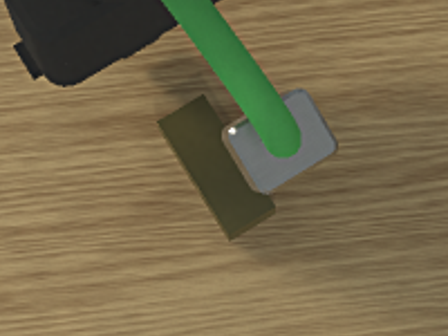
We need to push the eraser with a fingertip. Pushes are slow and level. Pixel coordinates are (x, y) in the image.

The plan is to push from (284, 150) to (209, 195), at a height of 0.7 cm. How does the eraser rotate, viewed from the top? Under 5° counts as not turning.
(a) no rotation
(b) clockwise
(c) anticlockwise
b
